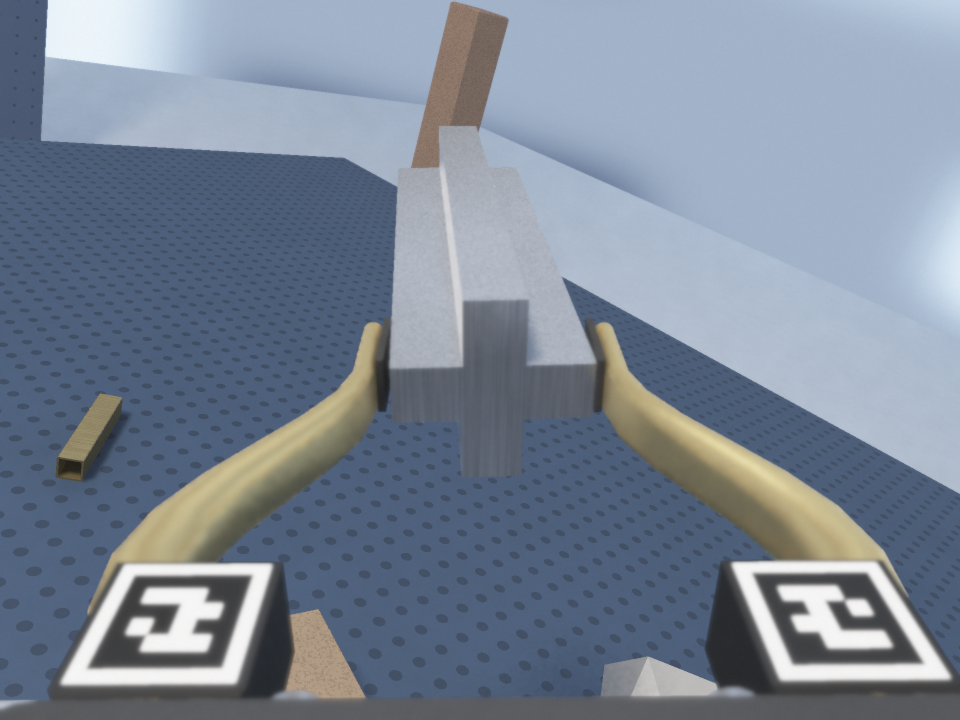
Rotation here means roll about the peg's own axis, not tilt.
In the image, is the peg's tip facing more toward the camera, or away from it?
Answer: Away
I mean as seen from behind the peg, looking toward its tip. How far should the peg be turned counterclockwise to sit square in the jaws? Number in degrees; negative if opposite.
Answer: 0.4
